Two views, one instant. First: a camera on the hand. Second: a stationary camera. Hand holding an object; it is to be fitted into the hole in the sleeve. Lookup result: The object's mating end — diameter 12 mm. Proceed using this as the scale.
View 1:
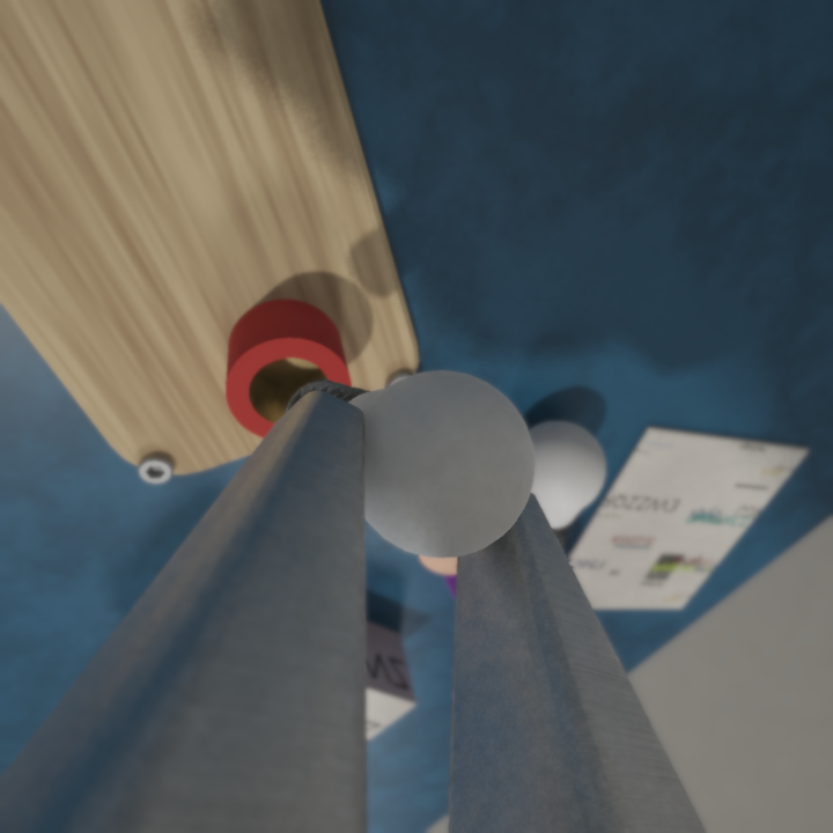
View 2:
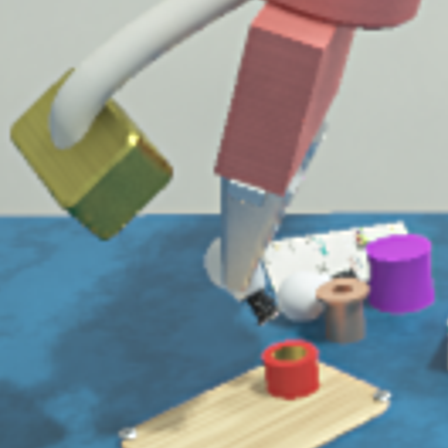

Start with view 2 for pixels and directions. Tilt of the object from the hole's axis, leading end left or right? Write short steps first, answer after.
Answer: Leading end at (270, 318)
30 mm back along its center line: (226, 251)
If it were straight, that would be at (262, 245)
The difference has a component of 36.9 px left
At about 2.73 px/mm, that's 36.9 / 2.73 = 13.5 mm
Its tail end leans asin(13.5 / 30) = 27° that way, so its leading end points right
Answer: right
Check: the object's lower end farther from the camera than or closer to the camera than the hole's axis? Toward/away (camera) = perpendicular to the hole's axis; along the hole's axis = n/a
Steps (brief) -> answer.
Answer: View 2: leading end at (270, 318), hole at (289, 353)
View 1: leading end at (317, 419), hole at (290, 393)
Let g be the gap along the axis, d the offset away from view 2's camera, and s the offset to the right in view 2
s ≈ -5.7 mm
In view 2 it looks 13.7 mm out along the axis: 0.89 g + 0.46 d = 13.7
In view 1 it looks 3.5 mm across the axis (right is positive): 0.93 d - 0.36 s = 3.5
Solving: g = 14.6 mm, d = 1.6 mm
Answer: farther
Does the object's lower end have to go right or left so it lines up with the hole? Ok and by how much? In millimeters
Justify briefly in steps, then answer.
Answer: Leading end at (270, 318), hole at (289, 353)
Gap along the axis ≈ 14.7 mm
Pushed straight in, it lands at (274, 353)
Its miss has a component of 15.0 px left
Scale that way ≈ 2.65 px/mm
Offset = 15.0 / 2.65 = 5.7 mm
Answer: 5.7 mm right
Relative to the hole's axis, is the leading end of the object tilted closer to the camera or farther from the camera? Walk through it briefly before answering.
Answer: If it were straight, the object would be seen about 64° from end-on
It's seen about 88° from end-on
Its tail end leans 88 - 64 = 24° farther from the camera, so its leading end points closer to the camera
Answer: closer
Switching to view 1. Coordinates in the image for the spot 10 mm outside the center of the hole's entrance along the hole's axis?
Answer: (293, 429)
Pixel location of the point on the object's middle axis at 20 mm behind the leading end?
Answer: (410, 452)
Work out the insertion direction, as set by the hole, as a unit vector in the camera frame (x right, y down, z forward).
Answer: [-0.22, -0.58, 0.79]
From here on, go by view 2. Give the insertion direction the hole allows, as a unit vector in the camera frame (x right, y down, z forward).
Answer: [0.06, 0.86, 0.50]
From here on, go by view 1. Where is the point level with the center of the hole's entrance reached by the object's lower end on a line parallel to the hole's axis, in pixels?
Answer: (309, 367)
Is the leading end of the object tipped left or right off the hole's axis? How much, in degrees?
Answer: 30 deg left
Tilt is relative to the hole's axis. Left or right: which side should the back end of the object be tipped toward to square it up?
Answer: Left
